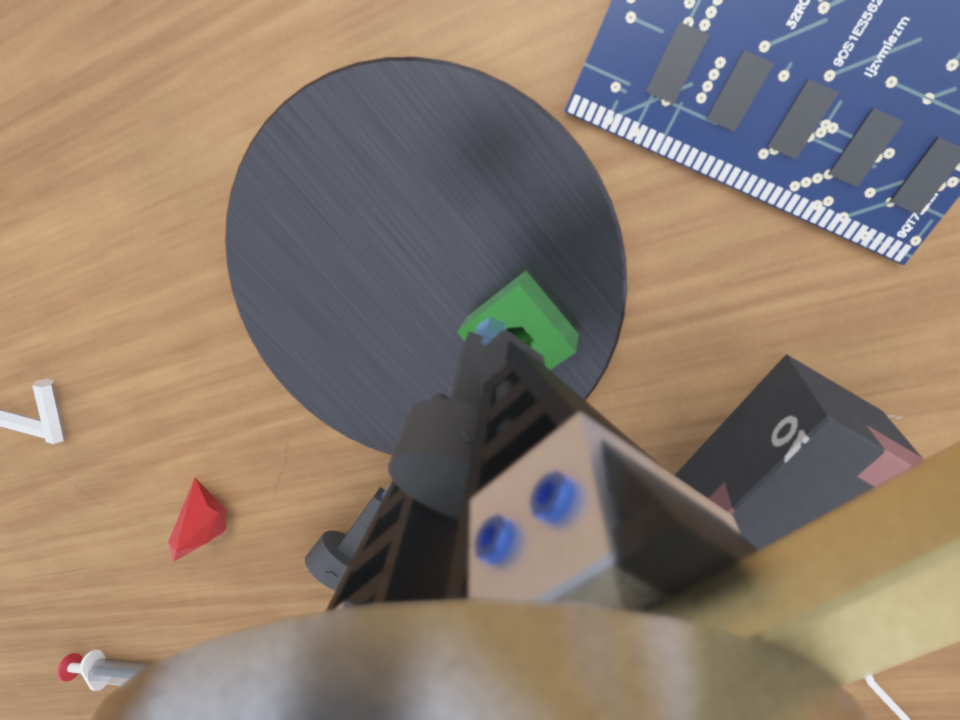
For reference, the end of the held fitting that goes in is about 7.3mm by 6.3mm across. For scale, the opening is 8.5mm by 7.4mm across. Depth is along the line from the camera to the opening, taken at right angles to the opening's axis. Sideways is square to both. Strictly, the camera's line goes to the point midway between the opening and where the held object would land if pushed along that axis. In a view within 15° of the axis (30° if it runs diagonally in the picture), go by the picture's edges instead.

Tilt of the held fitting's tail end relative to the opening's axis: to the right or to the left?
Right

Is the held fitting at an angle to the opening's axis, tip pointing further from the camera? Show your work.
If it were straight, the held fitting would be seen about 24° from end-on
It's seen about 28° from end-on
Its tail end leans 28 - 24 = 4° further from the camera, so its tip points nearer to the camera
So: No

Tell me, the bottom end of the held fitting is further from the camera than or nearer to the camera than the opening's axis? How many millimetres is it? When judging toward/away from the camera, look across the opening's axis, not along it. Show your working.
Tip at (492, 330), opening at (515, 342)
Gap along the axis ≈ 6.6 mm
Pushed straight in, it lands at (497, 320)
Its miss has a component of 12.6 px nearer to the camera
Scale that way ≈ 3.83 px/mm
Offset = 12.6 / 3.83 = 3.3 mm
So: Nearer, 3.3 mm
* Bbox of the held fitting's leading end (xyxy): [477, 317, 507, 344]
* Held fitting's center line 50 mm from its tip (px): (456, 478)
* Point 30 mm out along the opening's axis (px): (491, 402)
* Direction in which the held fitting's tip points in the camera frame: [0.13, -0.50, 0.86]
